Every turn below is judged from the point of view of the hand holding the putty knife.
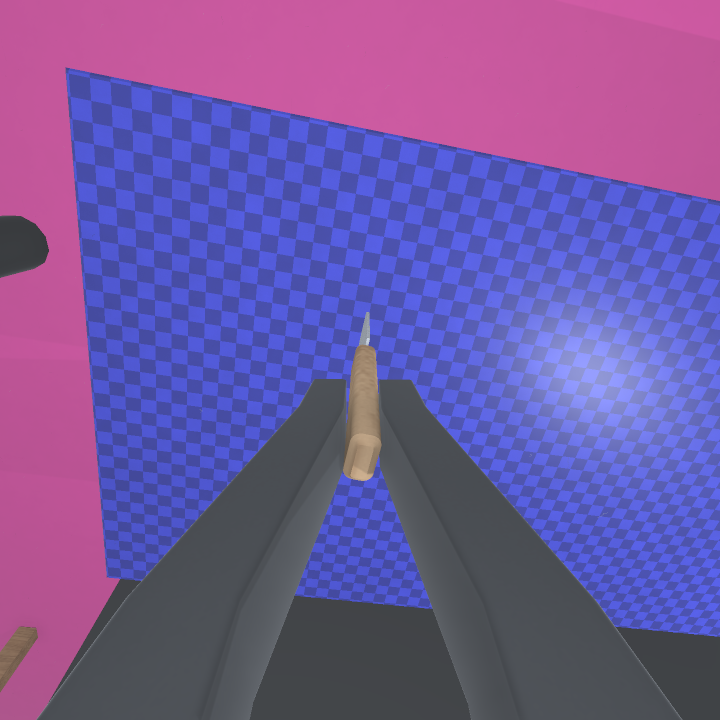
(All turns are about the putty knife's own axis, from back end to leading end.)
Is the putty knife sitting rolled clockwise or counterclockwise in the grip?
clockwise
